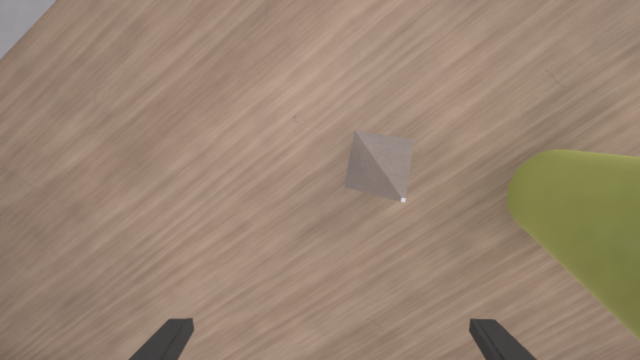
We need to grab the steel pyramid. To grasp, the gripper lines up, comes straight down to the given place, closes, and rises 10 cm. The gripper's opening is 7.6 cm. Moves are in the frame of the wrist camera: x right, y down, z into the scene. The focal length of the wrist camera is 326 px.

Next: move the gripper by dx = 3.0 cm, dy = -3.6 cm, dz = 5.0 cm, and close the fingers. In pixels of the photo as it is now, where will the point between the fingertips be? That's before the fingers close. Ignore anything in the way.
(395, 188)

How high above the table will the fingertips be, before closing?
5.1 cm

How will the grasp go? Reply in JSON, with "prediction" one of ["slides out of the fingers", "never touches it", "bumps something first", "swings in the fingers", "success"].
{"prediction": "success"}

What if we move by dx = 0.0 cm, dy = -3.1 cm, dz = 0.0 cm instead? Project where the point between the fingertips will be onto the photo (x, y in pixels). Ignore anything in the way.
(329, 212)

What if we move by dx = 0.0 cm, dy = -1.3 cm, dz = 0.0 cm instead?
(329, 278)
